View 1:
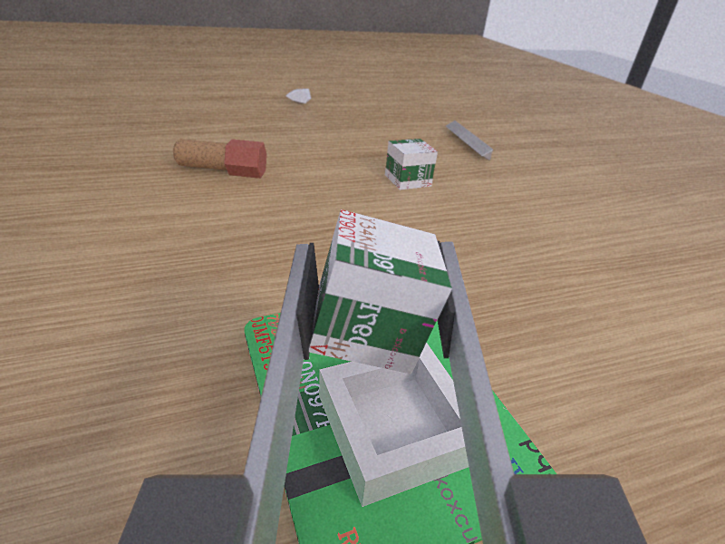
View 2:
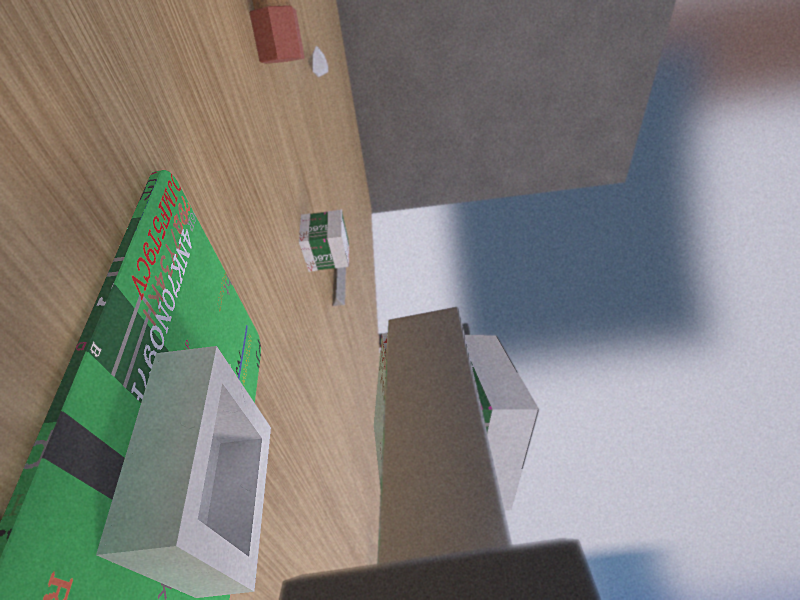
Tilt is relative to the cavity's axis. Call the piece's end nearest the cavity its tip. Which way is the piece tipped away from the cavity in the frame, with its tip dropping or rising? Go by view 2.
rising

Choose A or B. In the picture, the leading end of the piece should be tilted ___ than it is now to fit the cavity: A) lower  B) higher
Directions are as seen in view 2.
A

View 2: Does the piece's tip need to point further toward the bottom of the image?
Yes

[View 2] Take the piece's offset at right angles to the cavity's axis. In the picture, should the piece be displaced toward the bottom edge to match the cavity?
Yes

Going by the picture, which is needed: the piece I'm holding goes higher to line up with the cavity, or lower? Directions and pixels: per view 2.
lower

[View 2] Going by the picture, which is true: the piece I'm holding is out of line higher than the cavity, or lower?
higher

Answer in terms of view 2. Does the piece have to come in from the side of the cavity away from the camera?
No

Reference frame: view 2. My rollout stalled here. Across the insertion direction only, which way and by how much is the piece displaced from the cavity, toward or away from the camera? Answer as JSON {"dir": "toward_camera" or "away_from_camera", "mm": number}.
{"dir": "toward_camera", "mm": 13.6}

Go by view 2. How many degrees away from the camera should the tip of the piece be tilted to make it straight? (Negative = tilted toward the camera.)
12°

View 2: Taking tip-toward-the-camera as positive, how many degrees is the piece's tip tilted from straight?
12 degrees
